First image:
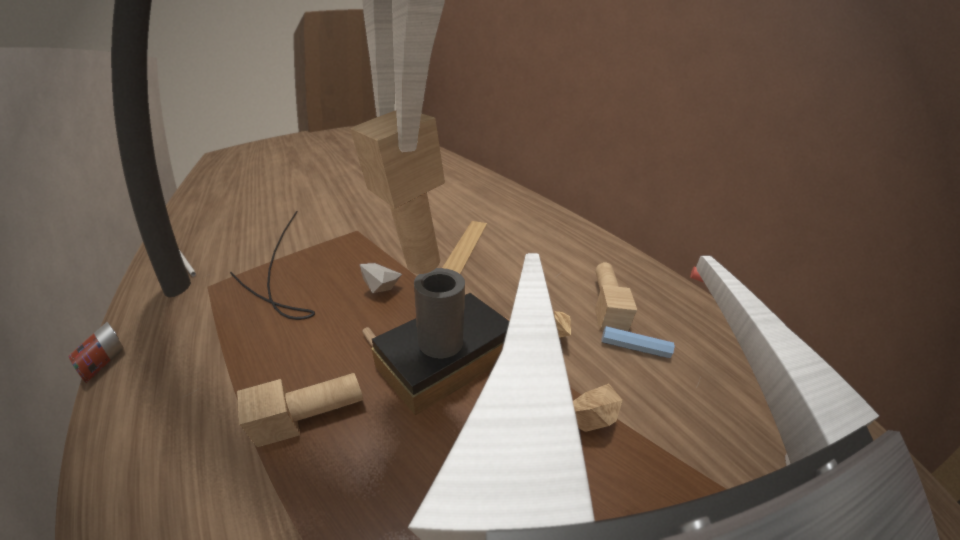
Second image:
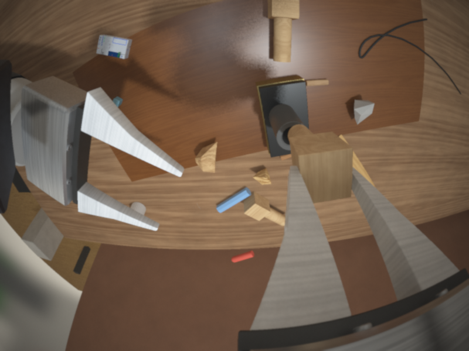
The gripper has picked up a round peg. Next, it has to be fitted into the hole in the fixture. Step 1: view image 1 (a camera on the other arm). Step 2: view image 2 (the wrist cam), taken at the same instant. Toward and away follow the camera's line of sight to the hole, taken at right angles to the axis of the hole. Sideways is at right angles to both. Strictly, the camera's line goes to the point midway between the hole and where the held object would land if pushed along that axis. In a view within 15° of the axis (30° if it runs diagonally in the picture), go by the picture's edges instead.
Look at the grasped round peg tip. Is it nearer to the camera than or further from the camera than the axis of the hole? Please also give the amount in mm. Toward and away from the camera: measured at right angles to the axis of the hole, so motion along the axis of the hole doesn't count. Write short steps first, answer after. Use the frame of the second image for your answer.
The second image: tip at (299, 135), hole at (292, 136)
The first image: tip at (423, 261), hole at (439, 281)
Let g be the gap along the axis, d the offset away from the second image's camera, and s the offset to the right in the second image
s ≈ 5.9 mm
In the second image it looks 1.6 mm out along the axis: 0.51 g + 0.86 d - 0.02 s = 1.6
In the first image it looks 11.6 mm out along the axis: 0.82 g + 0.48 d + 0.31 s = 11.6
Solving: g = 16.5 mm, d = -7.8 mm
Final answer: 7.8 mm nearer
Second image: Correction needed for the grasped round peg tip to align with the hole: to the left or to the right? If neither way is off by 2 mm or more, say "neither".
Left
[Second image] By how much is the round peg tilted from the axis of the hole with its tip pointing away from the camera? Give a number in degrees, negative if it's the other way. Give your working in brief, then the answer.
Tip at (299, 135)
50 mm back along its center line: (312, 154)
If it were straight, that would be at (316, 168)
The difference has a component of 13.4 px nearer to the camera
At about 1.14 px/mm, that's 13.4 / 1.14 = 11.8 mm
Its rear end leans asin(11.8 / 50) = 14° that way, so its tip points further from the camera
Final answer: 14
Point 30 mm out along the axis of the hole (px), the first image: (439, 238)
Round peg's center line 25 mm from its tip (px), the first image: (415, 228)
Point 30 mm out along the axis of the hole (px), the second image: (300, 152)
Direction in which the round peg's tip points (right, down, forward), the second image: [0.11, -0.43, 0.90]
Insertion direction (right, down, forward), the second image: [0.00, -0.61, 0.79]
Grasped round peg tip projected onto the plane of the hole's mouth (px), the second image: (294, 127)
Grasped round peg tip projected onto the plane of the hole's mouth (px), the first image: (424, 284)
